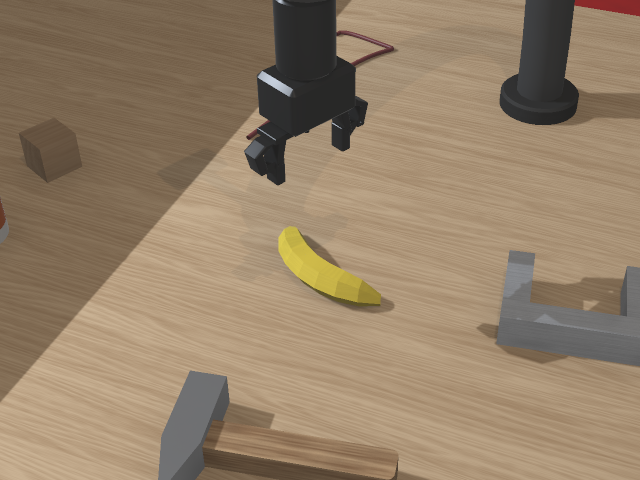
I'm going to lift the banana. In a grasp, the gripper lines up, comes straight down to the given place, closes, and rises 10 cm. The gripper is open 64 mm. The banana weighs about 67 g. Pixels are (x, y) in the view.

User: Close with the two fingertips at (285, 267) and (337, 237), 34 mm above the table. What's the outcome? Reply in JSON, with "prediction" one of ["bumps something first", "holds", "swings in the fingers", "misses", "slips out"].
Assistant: {"prediction": "misses"}
